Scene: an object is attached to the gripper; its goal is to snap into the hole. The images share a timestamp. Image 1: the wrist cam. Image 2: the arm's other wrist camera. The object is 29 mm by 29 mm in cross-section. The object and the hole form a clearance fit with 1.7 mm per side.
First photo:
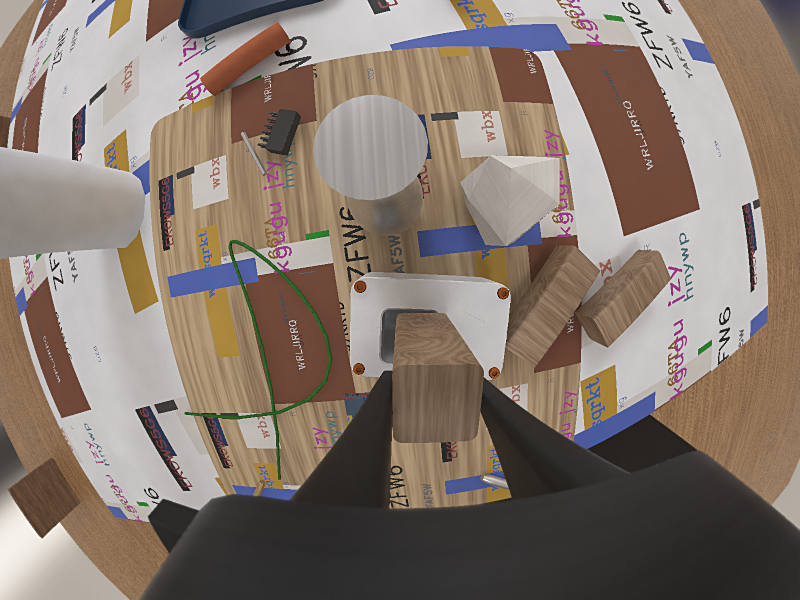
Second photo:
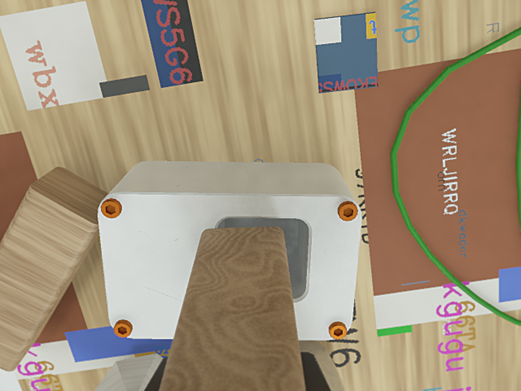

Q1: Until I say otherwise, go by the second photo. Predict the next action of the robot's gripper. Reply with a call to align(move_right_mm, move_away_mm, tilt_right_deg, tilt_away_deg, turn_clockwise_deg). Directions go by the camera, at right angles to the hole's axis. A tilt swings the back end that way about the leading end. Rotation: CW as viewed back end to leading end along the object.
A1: align(6.7, -0.8, 0, 0, 3)
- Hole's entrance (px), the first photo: (409, 338)
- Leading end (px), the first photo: (421, 338)
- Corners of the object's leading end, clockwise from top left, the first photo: (396, 313), (448, 313), (446, 362), (396, 362)
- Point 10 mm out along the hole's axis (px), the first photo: (410, 343)
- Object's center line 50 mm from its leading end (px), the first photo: (429, 371)
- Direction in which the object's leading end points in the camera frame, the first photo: [0.00, -0.16, 0.99]
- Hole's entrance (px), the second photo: (262, 261)
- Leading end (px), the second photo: (243, 264)
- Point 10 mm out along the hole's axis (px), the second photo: (262, 274)
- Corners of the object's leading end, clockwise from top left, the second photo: (200, 228), (283, 226), (284, 299), (205, 301)
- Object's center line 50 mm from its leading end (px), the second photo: (238, 357)
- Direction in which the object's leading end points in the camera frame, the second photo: [-0.01, -0.33, 0.94]
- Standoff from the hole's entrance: 1.5 mm
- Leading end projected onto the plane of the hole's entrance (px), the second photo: (243, 262)
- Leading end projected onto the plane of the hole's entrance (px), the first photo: (421, 337)
